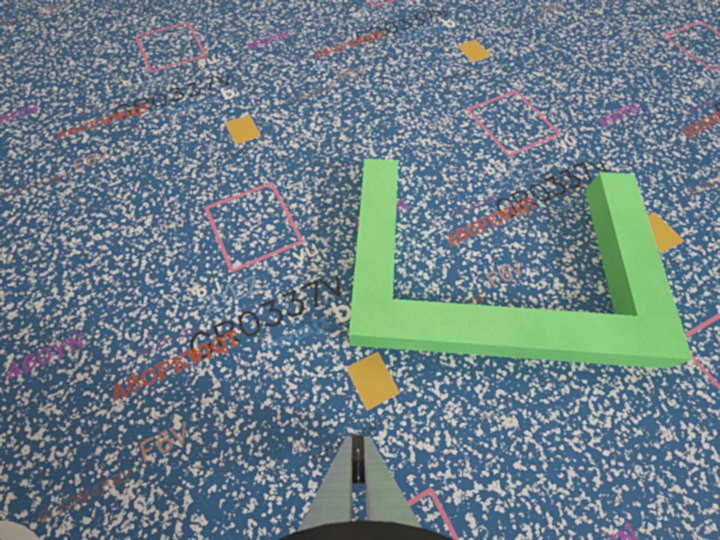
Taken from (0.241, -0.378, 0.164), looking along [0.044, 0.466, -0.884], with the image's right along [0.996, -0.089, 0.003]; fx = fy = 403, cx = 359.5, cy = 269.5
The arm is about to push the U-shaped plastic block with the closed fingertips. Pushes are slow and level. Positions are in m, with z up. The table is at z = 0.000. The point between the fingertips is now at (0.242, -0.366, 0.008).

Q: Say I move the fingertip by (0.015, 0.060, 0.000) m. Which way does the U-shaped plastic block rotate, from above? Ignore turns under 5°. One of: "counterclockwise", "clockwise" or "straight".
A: clockwise
